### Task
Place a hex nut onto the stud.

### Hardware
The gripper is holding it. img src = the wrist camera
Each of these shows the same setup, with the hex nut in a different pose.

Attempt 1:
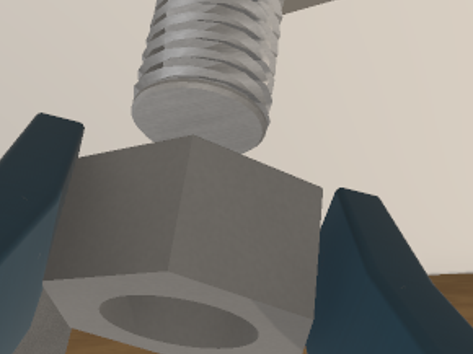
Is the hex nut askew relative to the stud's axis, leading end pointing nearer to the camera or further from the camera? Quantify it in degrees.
0.1 deg further
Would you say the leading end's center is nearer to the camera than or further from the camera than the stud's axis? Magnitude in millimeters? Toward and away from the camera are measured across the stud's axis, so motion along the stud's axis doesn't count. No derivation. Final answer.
5.2 mm further
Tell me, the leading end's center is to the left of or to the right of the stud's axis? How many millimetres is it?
2.5 mm right
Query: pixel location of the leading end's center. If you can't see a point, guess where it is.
(199, 203)
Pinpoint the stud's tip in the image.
(197, 125)
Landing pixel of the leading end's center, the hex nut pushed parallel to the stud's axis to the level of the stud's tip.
(209, 143)
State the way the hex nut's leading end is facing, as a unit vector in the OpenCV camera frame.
[0.16, -0.85, 0.51]

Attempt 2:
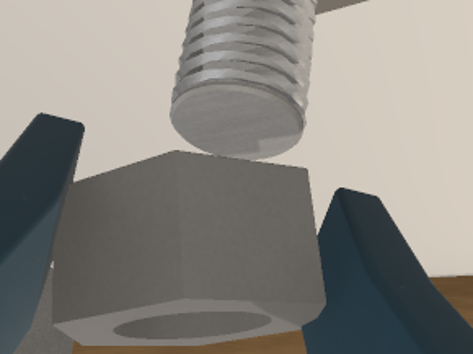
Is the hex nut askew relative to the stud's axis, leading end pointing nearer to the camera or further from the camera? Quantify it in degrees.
6.7 deg nearer
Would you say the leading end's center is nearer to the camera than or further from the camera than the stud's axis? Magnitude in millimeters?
3.2 mm further
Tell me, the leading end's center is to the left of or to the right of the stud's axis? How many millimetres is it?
6.4 mm left
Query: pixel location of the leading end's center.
(184, 200)
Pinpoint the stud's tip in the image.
(235, 127)
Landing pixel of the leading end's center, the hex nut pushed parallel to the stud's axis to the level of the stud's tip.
(197, 131)
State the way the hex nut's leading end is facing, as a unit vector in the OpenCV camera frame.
[-0.07, -0.91, 0.40]

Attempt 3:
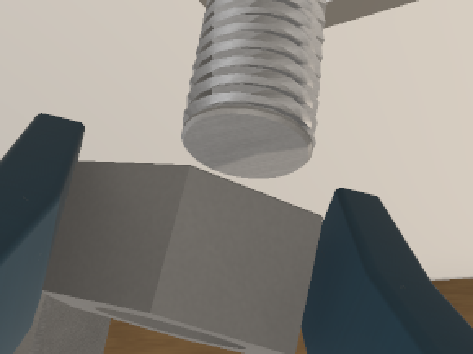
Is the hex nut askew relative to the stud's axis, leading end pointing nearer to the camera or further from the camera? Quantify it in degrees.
11.9 deg nearer
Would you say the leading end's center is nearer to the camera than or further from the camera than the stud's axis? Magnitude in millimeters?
0.4 mm nearer
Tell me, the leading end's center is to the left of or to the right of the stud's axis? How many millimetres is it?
5.8 mm left
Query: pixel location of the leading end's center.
(202, 205)
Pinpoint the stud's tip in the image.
(245, 148)
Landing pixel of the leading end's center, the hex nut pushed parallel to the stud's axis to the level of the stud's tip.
(212, 142)
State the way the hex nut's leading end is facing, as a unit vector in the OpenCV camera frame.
[0.25, -0.92, 0.31]

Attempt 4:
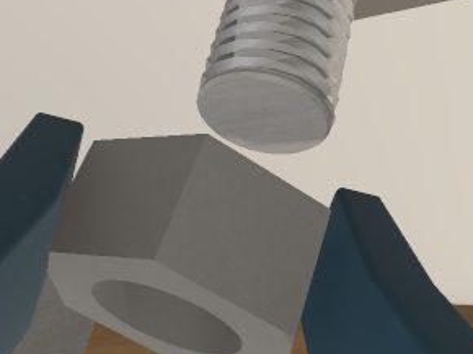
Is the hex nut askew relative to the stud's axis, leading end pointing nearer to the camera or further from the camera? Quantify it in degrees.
0.5 deg further
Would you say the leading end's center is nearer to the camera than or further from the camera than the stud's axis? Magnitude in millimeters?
7.0 mm further
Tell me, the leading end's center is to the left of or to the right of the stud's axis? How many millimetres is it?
4.8 mm left
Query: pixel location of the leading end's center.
(209, 206)
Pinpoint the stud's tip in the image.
(262, 118)
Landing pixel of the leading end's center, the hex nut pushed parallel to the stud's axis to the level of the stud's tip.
(229, 133)
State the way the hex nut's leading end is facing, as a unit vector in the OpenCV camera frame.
[0.34, -0.79, 0.51]
